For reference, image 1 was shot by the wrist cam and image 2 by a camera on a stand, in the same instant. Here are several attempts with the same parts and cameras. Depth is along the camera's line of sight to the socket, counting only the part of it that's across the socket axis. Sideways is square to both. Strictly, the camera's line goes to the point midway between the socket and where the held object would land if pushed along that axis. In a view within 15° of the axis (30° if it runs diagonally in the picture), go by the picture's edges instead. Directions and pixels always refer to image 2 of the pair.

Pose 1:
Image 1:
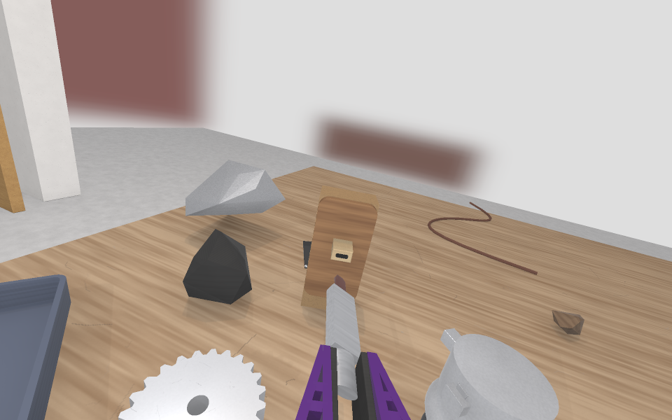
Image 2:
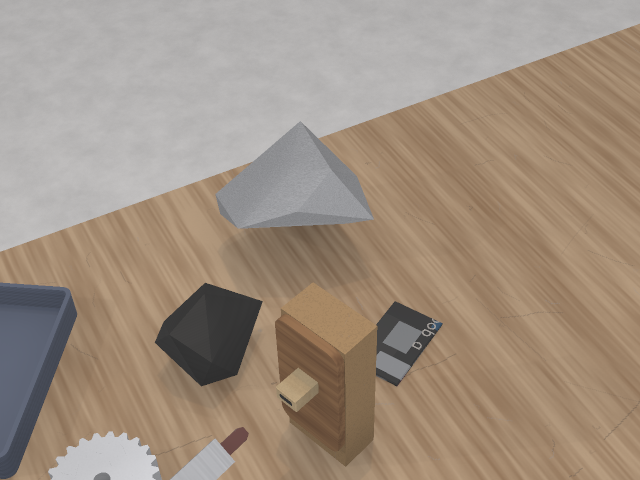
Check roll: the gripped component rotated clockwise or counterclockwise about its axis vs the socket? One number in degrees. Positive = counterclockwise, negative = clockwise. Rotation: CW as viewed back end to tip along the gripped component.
-30.8
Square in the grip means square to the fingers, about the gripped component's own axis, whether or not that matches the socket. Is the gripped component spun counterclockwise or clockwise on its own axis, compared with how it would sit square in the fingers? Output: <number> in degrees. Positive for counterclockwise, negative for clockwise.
-28.7
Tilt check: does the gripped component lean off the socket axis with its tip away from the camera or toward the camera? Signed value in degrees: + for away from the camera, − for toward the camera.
1.1
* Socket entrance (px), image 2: [285, 399]

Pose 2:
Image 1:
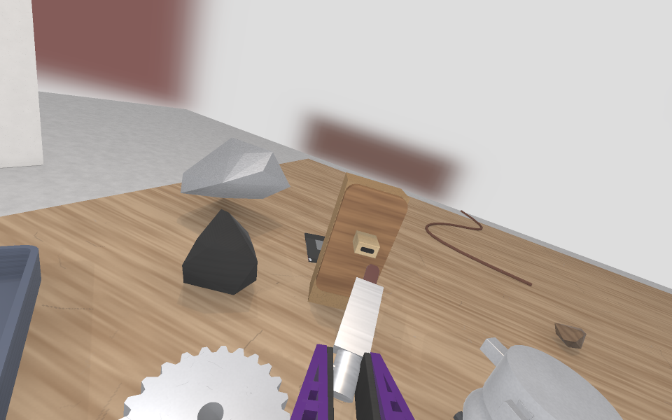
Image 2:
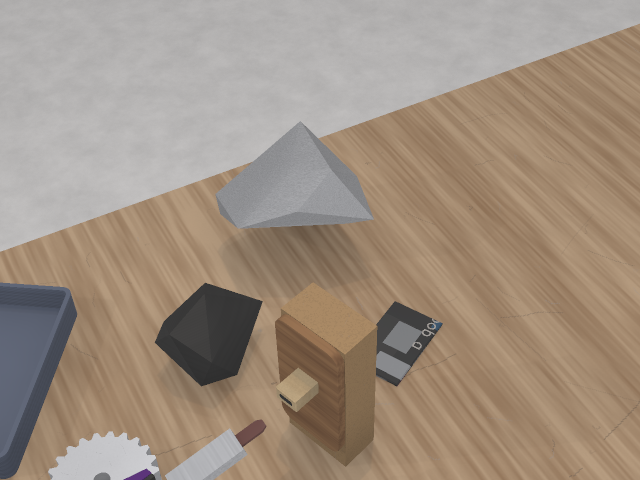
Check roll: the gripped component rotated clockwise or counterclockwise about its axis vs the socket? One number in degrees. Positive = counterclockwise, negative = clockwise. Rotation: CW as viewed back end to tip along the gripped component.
4.3
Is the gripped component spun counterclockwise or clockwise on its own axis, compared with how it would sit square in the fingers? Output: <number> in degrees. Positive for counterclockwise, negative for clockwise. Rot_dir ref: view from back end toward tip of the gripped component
2.1
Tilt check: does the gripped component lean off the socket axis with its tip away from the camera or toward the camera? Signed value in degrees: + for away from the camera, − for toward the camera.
-20.9
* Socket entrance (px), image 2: [285, 399]

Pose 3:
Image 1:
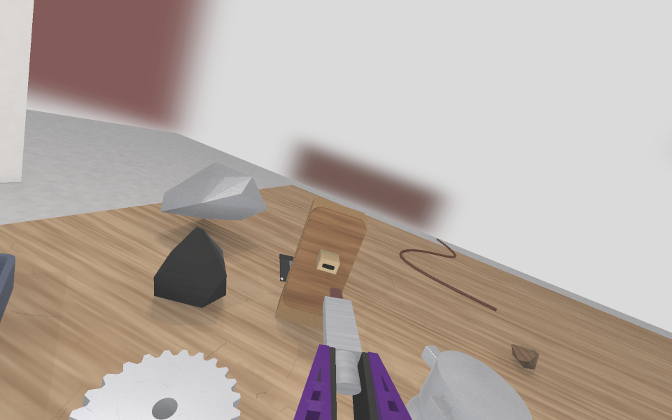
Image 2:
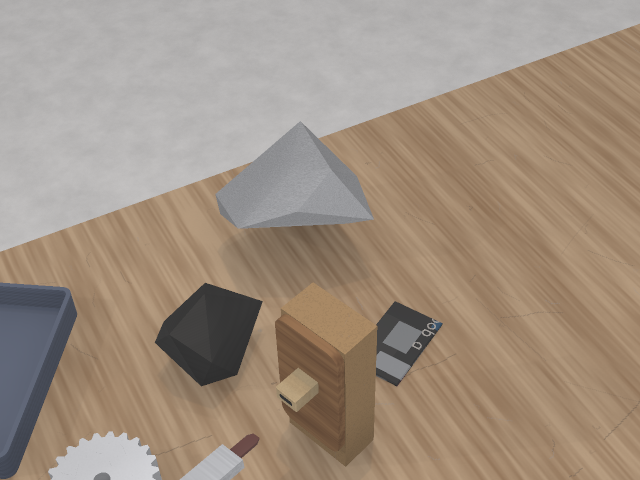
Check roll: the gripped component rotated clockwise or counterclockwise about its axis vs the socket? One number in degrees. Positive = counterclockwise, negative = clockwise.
6.9
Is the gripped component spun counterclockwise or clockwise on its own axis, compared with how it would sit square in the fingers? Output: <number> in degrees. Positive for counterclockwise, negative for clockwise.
0.1
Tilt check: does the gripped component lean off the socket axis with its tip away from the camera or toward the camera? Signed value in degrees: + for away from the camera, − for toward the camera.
1.7
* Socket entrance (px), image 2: [285, 399]

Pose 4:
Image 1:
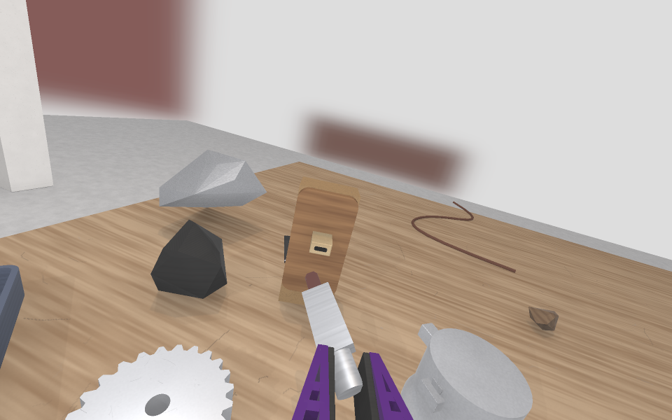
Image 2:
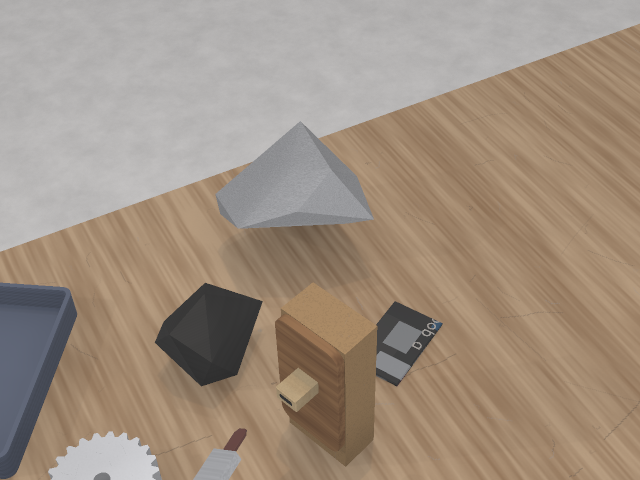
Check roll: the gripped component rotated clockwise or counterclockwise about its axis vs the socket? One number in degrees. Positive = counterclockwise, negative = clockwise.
26.4
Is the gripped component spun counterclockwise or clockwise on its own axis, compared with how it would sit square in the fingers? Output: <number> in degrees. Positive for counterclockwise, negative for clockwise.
26.3
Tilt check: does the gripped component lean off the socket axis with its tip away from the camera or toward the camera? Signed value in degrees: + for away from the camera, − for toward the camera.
7.4
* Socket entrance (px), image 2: [285, 399]

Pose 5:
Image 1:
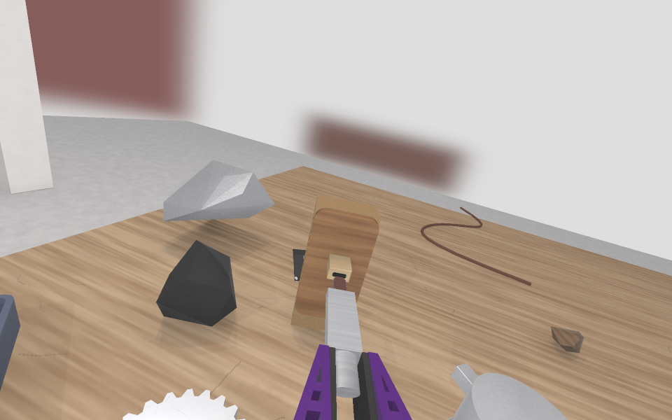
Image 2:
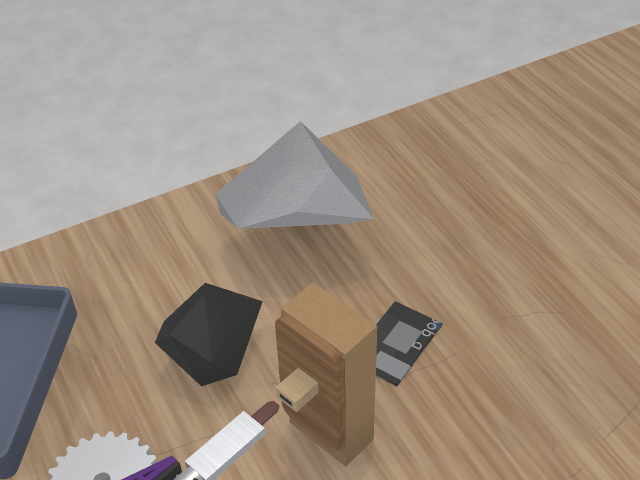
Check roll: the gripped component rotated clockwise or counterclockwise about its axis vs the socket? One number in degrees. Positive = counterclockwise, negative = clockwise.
-0.5
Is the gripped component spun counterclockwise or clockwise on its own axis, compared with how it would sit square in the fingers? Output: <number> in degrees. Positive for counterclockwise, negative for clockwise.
-0.5
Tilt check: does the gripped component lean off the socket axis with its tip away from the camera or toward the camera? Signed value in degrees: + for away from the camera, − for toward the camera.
0.4
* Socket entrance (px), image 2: [285, 399]

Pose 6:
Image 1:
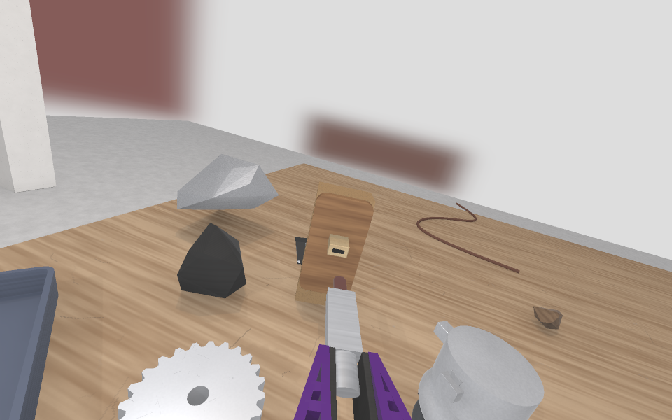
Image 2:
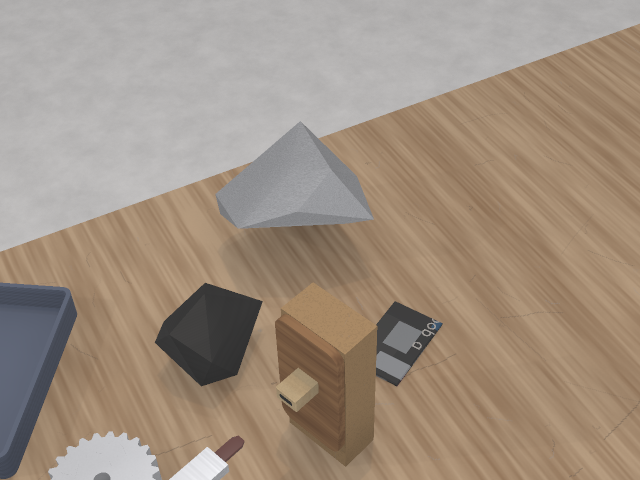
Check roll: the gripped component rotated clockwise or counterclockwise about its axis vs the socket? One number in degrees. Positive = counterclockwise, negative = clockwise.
0.0
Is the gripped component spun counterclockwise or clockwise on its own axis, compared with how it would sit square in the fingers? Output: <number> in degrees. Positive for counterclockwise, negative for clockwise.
0.0
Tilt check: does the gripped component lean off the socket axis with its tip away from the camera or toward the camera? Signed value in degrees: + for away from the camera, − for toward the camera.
0.0
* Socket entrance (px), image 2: [285, 399]
